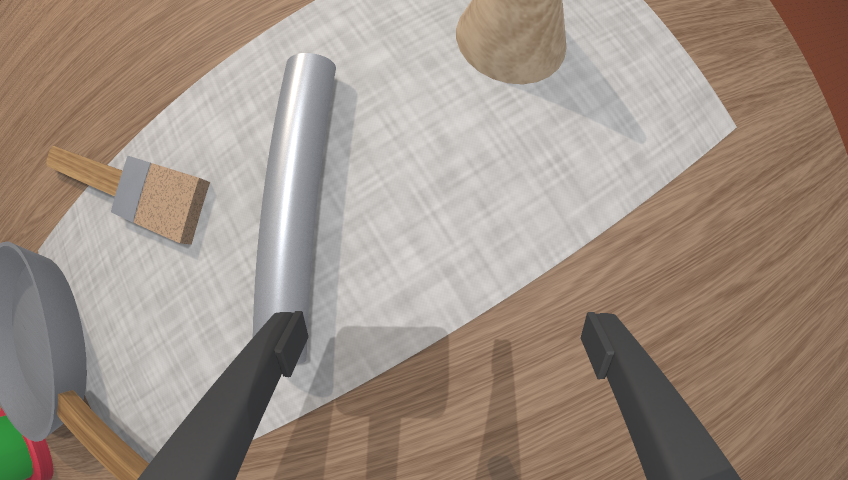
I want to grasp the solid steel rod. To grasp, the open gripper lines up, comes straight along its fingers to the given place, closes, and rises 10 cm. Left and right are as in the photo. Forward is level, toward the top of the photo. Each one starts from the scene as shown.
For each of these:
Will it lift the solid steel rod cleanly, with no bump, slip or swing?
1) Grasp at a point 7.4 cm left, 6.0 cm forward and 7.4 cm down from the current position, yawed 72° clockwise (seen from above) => No.
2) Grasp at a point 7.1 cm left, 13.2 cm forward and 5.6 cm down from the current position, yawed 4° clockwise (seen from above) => No.
